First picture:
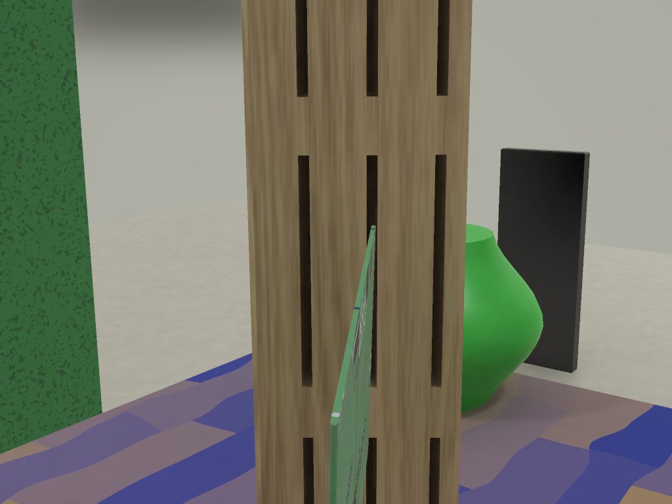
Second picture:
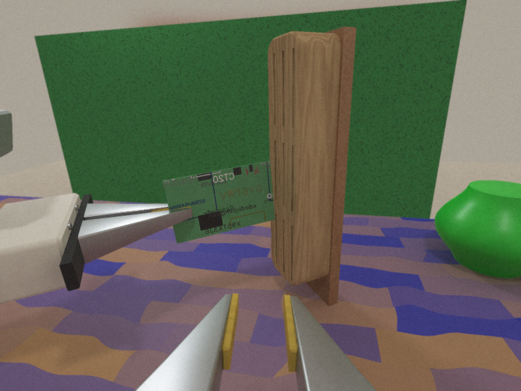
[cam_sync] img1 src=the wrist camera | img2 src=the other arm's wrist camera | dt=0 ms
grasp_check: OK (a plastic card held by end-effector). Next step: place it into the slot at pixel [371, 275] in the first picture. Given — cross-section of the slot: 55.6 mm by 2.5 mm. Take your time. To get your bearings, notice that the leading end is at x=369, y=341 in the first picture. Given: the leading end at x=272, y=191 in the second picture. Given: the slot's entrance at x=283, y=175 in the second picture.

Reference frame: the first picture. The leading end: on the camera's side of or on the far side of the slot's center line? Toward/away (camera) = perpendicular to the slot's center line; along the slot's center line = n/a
far side

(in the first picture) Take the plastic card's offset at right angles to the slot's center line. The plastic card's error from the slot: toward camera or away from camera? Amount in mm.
Away from camera, 12.7 mm.

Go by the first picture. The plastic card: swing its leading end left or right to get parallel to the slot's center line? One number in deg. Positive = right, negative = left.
-5

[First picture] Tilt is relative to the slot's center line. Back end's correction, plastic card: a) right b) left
a

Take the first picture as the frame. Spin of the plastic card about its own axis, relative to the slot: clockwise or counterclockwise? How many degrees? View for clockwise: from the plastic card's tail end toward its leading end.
2° clockwise

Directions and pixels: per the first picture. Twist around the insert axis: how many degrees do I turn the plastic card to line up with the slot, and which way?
2°, counterclockwise

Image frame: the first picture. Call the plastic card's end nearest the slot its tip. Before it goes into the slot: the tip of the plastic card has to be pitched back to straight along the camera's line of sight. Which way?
Away from the lens
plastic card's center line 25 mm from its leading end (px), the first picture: x=362, y=392
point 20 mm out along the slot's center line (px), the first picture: x=374, y=298
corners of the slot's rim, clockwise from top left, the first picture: x=366, y=155, x=377, y=155, x=376, y=387, x=366, y=387
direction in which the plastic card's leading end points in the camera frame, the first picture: [0.10, -0.29, 0.95]
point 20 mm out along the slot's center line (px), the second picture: x=262, y=178
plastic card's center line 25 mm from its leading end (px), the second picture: x=244, y=197
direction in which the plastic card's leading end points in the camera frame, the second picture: [0.94, -0.21, 0.27]
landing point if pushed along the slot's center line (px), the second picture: x=283, y=189
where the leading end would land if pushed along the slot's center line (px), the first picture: x=368, y=327
